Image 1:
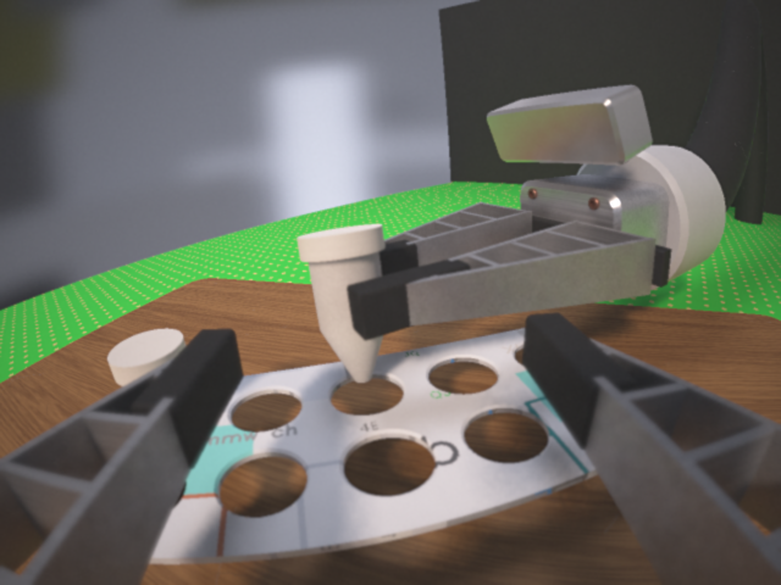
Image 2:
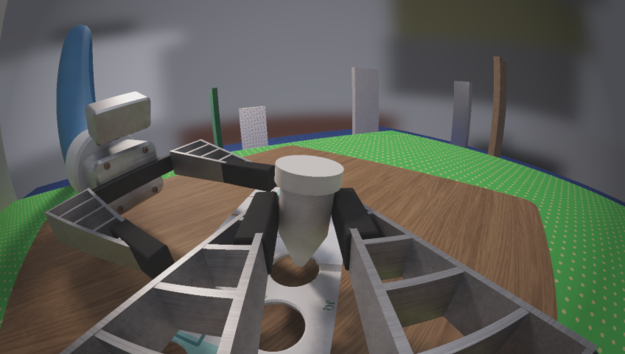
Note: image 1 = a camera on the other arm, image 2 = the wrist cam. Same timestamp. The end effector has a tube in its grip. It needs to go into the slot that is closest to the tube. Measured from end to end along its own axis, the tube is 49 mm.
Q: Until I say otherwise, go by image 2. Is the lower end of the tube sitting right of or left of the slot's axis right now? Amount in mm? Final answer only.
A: 2.8 mm right
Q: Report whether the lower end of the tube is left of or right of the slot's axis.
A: Right
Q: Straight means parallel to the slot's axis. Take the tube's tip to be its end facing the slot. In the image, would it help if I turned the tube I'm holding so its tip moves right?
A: Yes
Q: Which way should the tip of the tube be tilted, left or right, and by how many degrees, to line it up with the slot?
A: Right, 7.5 degrees
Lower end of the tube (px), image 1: (363, 379)
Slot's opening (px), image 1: (366, 391)
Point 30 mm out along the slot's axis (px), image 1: (356, 307)
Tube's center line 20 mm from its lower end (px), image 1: (353, 321)
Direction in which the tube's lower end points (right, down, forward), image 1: [0.13, 0.96, 0.23]
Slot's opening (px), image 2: (294, 267)
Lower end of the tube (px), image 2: (299, 263)
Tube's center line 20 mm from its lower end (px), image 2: (303, 228)
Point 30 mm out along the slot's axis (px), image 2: (289, 214)
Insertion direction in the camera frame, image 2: [0.03, 0.94, 0.34]
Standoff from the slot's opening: 3.2 mm
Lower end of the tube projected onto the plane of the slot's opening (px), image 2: (300, 267)
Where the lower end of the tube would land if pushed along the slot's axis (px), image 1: (364, 387)
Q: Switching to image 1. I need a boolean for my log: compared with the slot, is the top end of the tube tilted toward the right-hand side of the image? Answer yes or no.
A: no
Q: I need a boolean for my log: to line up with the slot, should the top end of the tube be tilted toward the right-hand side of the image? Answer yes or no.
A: yes
